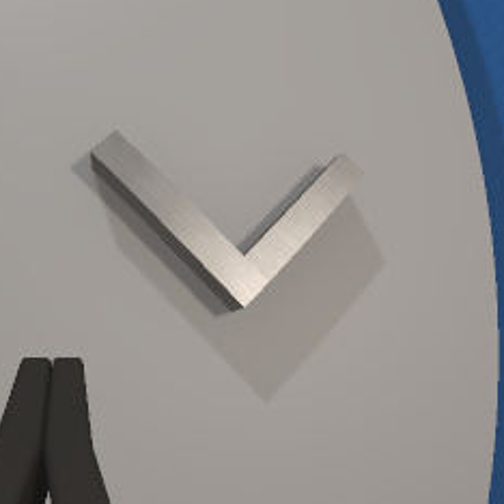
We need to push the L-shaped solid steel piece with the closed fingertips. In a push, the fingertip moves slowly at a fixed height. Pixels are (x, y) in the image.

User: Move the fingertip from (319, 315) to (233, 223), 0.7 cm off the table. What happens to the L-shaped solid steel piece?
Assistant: It slides along with almost no turn.
